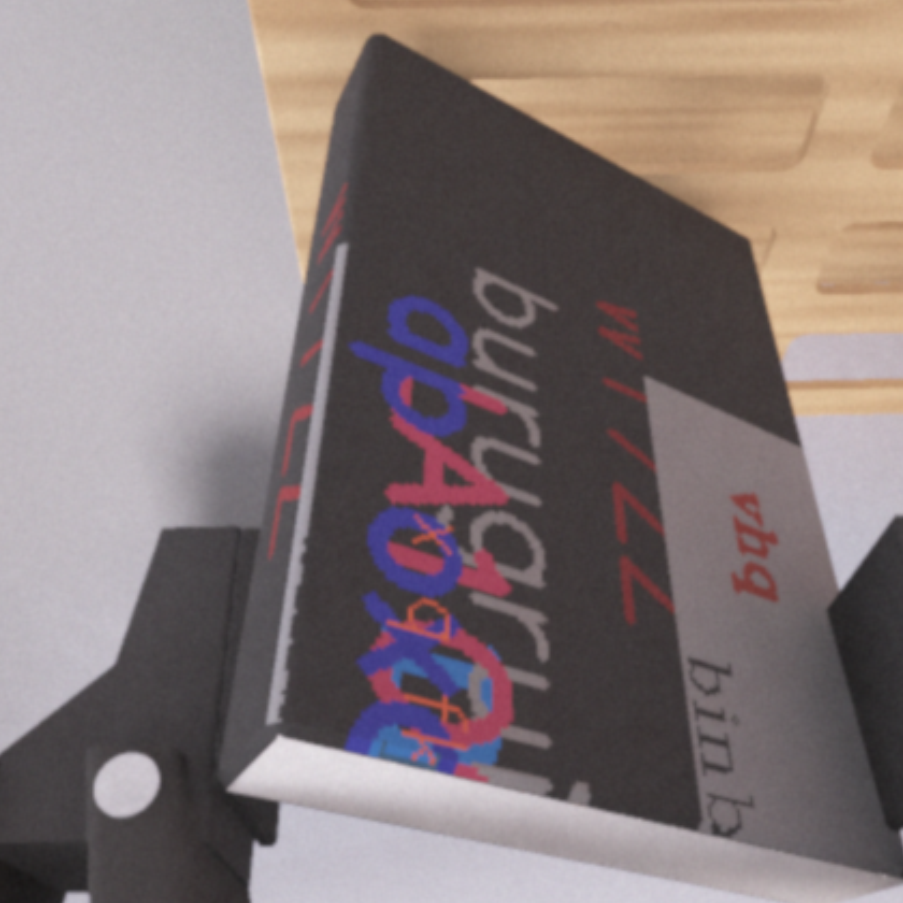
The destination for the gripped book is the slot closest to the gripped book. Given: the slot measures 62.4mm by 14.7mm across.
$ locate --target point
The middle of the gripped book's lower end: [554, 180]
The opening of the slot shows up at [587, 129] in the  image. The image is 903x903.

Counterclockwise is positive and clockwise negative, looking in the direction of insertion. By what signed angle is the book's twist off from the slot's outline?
-29.4°
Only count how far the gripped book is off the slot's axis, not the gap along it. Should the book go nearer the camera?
Yes
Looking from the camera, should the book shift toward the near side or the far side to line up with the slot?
Near side
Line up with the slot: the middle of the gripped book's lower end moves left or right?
right
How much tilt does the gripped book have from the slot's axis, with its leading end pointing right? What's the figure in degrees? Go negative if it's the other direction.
1.4
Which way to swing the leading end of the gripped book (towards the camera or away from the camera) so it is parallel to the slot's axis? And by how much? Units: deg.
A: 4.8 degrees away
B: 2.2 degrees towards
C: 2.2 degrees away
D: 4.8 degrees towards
D
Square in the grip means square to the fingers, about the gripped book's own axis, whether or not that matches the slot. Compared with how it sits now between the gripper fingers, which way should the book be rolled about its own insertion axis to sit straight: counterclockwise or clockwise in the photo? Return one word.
counterclockwise
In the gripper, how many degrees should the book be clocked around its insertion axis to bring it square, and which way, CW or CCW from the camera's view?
29.5° CCW
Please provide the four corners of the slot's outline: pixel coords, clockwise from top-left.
[352, 82], [835, 73], [799, 171], [363, 179]
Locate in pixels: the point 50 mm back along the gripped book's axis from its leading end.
[573, 460]
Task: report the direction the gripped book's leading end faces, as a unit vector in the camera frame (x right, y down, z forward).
[0.02, -0.82, 0.57]
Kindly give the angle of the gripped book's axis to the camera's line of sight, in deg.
33.5 degrees
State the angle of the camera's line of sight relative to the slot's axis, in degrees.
36.0 degrees
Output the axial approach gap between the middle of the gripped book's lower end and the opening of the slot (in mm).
6 mm
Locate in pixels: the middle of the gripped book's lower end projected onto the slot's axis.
[591, 156]
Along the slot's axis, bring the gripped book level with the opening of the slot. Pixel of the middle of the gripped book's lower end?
[551, 154]
